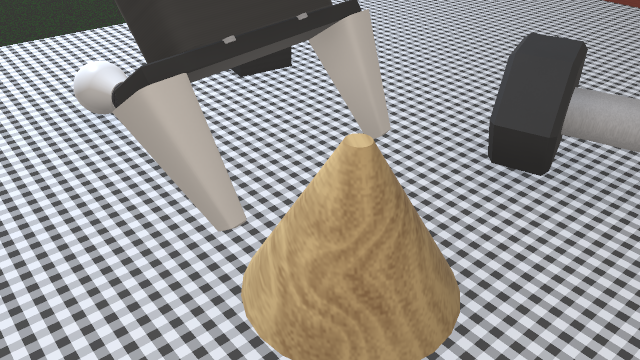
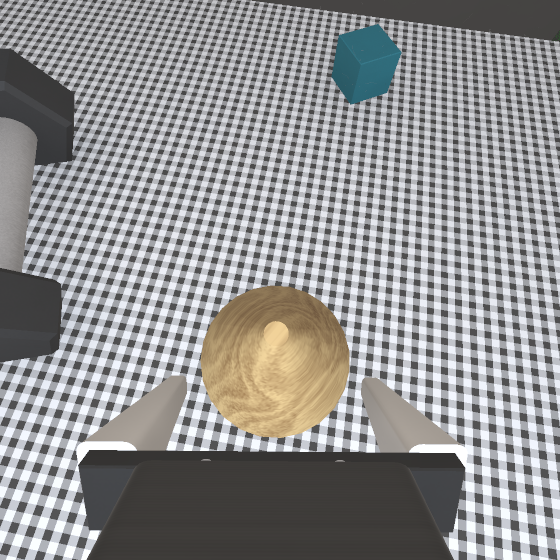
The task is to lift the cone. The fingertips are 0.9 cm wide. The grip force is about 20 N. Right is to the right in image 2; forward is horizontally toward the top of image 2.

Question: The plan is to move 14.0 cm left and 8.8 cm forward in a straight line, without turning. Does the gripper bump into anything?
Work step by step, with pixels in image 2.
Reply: Path of the gripper's tip: (274, 385) to (0, 203)
Height above the table: 4.2 cm to 4.2 cm
After 2.4 cm, a finger hits the cone at (312, 361).
Answer: Yes
